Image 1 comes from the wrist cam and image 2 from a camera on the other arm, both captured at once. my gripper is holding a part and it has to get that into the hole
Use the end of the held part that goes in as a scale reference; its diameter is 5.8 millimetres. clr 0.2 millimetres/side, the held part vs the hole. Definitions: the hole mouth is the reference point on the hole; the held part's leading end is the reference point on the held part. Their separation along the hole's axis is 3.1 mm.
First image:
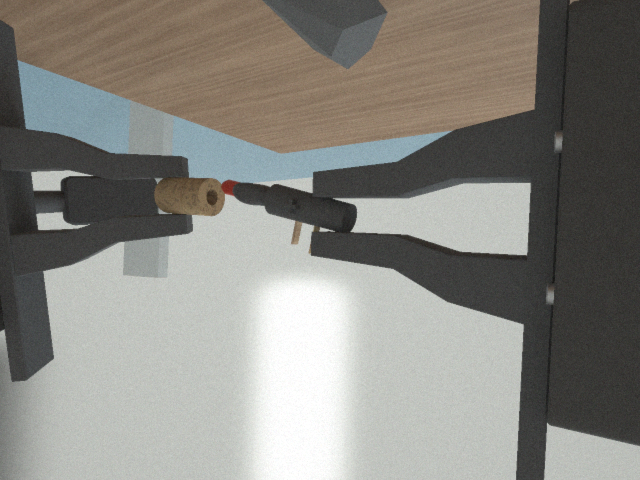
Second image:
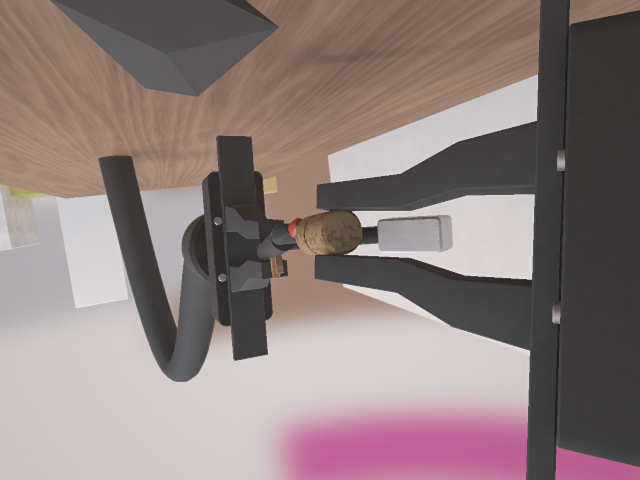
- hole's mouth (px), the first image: (212, 197)
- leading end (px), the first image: (225, 186)
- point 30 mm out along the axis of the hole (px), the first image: (277, 200)
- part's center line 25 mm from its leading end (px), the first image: (276, 199)
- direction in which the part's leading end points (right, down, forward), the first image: [-0.83, -0.25, 0.49]
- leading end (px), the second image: (301, 224)
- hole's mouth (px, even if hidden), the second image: (313, 235)
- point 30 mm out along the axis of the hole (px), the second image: (286, 239)
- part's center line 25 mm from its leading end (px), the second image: (283, 238)
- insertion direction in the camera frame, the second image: [0.41, -0.05, -0.91]
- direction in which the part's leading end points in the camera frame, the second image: [0.35, -0.21, -0.91]
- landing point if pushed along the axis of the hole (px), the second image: (304, 223)
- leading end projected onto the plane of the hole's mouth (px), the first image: (218, 185)
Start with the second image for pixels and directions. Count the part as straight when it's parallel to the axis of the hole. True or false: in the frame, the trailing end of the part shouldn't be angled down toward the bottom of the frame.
True
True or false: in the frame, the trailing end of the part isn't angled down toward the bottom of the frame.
False
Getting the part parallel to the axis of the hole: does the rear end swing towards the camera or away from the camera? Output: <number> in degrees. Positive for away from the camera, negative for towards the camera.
-1
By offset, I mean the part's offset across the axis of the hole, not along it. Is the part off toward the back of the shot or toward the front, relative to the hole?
Toward the front
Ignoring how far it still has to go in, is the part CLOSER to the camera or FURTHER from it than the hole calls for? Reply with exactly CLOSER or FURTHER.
CLOSER
